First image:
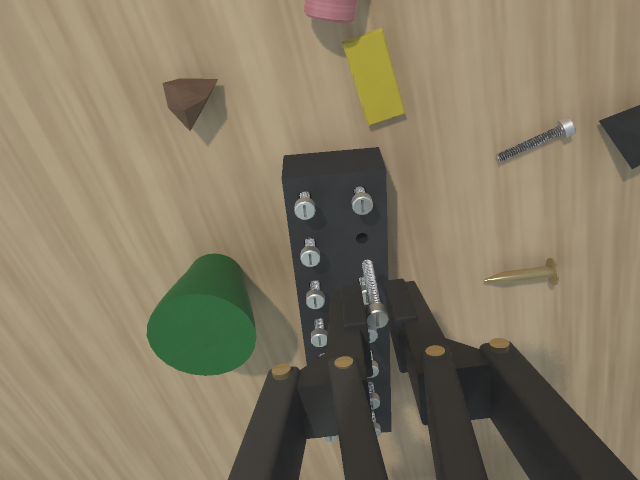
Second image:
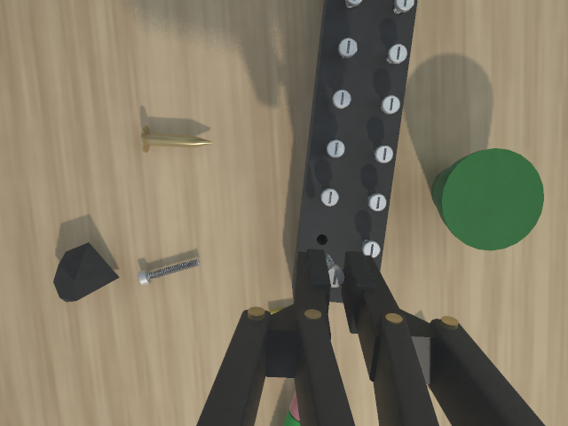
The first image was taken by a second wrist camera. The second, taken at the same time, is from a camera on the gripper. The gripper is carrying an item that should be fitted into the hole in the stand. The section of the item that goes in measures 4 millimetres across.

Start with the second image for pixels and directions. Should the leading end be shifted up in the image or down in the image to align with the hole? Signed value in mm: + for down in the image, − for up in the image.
-3.4

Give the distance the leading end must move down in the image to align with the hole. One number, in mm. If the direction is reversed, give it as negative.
-3.4

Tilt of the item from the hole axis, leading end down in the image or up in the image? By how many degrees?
0.9° down

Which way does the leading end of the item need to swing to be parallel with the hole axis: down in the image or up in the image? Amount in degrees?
0.9° up
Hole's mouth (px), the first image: (362, 238)
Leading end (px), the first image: (367, 263)
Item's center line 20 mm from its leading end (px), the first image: (373, 298)
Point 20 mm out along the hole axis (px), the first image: (367, 266)
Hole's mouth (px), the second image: (322, 239)
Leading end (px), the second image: (326, 258)
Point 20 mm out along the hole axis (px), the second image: (326, 248)
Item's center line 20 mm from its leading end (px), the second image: (331, 269)
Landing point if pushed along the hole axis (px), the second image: (321, 246)
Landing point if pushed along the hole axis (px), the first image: (361, 231)
